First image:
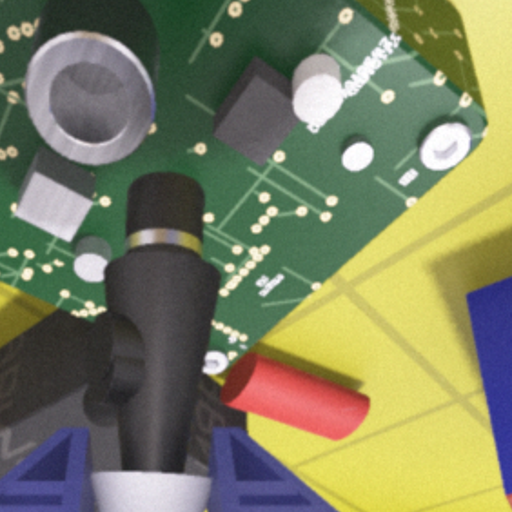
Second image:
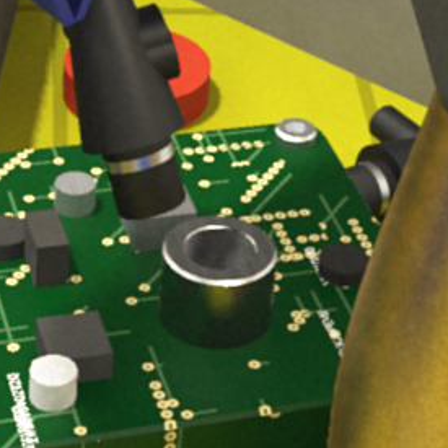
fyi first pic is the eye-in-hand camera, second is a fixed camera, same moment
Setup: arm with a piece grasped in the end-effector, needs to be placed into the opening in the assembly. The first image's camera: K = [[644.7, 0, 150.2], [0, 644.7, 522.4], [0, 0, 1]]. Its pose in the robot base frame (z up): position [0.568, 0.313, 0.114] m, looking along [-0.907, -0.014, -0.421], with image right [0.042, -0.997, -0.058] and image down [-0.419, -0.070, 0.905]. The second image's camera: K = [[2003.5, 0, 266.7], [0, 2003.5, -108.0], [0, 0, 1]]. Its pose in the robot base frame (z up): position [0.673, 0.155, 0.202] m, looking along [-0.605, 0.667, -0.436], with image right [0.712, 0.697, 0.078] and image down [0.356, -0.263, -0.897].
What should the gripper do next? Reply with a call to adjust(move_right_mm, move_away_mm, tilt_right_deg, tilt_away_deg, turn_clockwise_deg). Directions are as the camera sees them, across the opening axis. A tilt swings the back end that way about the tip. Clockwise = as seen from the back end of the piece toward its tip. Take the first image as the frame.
adjust(-10.3, -2.7, -3, -24, 0)
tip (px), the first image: [166, 191]
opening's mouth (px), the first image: [89, 106]
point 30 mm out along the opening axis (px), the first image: [61, 292]
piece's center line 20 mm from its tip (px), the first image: [158, 356]
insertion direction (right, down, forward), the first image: [0.06, -0.91, 0.42]
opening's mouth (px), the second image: [220, 247]
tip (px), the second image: [152, 206]
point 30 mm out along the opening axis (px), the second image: [235, 62]
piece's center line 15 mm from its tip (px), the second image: [124, 102]
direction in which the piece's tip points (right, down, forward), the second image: [0.24, 0.96, 0.16]
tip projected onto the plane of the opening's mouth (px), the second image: [149, 263]
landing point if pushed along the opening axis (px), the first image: [169, 141]
